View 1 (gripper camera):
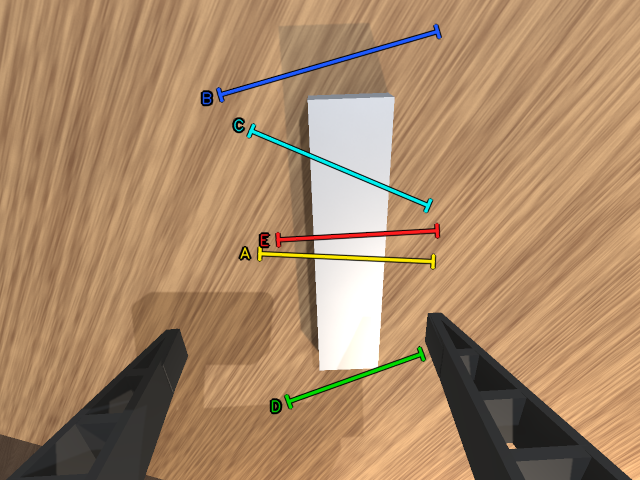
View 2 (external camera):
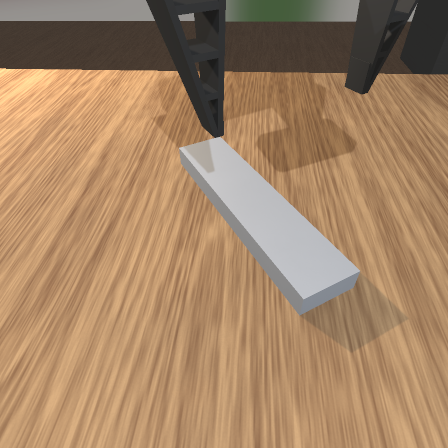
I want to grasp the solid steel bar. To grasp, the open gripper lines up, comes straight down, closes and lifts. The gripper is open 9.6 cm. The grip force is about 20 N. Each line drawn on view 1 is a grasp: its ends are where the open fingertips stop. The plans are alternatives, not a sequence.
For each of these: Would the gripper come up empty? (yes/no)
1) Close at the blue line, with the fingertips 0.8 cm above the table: yes
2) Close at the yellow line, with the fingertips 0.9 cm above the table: no
